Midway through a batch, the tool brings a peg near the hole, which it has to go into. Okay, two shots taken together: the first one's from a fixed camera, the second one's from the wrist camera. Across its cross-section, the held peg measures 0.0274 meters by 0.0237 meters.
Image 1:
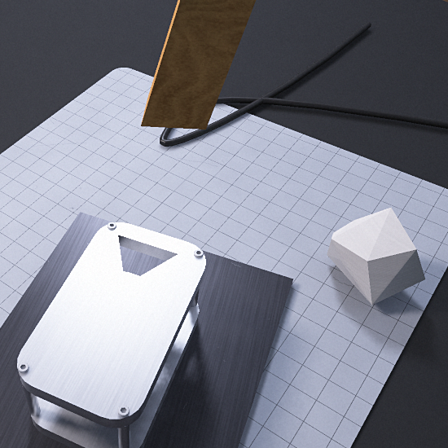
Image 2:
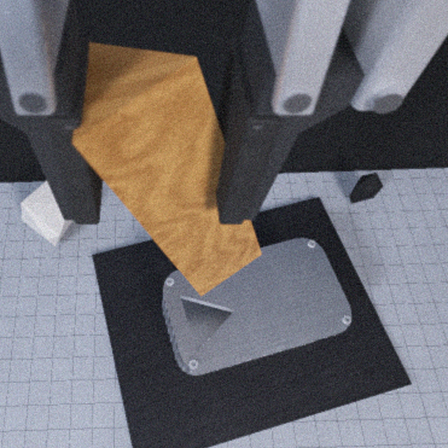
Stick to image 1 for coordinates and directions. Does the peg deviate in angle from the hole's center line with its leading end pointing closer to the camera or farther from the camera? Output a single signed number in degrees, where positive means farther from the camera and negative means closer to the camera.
-13

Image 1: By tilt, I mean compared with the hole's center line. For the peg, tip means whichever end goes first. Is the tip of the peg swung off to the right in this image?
No.

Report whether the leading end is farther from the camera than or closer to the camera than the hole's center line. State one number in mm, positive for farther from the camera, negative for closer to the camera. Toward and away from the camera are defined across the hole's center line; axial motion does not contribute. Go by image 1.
-3.3

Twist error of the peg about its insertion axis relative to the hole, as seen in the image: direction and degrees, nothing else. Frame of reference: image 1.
clockwise 15°
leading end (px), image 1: [164, 117]
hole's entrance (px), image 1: [140, 257]
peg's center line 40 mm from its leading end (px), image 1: [201, 8]
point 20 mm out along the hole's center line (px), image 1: [140, 228]
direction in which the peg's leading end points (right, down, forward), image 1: [-0.22, 0.78, 0.58]
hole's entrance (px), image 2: [203, 318]
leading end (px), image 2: [219, 259]
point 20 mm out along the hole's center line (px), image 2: [207, 312]
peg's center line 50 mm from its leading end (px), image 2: [183, 195]
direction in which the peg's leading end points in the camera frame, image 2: [0.34, 0.49, 0.80]
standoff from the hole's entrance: 84.2 mm
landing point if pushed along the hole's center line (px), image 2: [199, 302]
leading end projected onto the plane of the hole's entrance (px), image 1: [157, 263]

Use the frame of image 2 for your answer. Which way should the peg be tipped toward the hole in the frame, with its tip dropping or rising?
rising

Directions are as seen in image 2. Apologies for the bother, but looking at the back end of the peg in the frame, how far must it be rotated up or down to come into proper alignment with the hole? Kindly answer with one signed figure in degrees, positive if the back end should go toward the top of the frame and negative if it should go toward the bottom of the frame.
-5°
